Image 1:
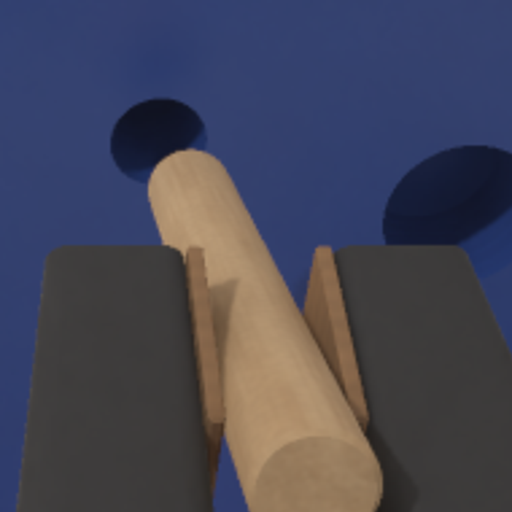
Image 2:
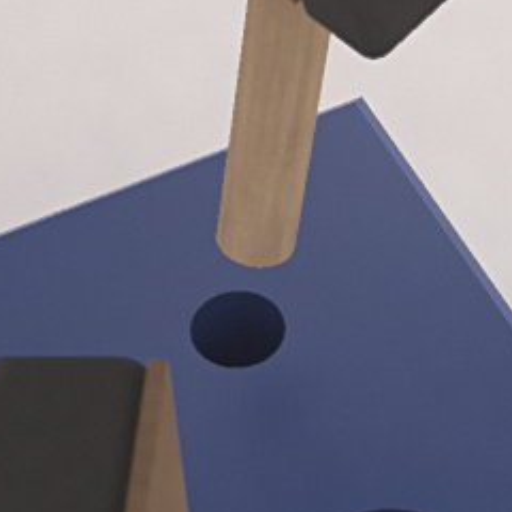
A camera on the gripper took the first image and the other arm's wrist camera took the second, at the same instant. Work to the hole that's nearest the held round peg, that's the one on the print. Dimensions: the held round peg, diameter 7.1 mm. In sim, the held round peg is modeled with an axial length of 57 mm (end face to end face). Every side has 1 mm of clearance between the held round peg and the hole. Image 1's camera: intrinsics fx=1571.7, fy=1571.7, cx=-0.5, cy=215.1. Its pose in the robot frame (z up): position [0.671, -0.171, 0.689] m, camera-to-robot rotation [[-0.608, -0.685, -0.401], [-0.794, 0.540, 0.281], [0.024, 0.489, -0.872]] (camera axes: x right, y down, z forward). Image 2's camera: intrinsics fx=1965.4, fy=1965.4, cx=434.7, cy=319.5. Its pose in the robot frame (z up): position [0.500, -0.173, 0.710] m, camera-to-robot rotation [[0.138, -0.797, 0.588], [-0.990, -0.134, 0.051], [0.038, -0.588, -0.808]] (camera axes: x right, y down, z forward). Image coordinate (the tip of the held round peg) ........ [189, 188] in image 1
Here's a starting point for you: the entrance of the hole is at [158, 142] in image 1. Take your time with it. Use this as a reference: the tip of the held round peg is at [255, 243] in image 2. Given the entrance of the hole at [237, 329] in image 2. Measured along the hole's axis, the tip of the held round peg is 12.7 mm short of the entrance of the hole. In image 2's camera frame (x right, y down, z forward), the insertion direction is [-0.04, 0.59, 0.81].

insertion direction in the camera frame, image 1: [-0.02, -0.49, 0.87]
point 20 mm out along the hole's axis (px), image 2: [227, 195]
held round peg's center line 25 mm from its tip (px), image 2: [289, 19]
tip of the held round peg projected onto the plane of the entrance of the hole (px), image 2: [260, 325]
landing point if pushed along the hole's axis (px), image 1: [171, 124]
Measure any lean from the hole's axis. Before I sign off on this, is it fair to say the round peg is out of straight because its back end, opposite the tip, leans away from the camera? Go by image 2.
Yes
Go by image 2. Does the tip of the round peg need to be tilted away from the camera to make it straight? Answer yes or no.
yes
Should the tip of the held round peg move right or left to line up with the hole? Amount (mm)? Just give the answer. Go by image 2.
left, 2.2 mm
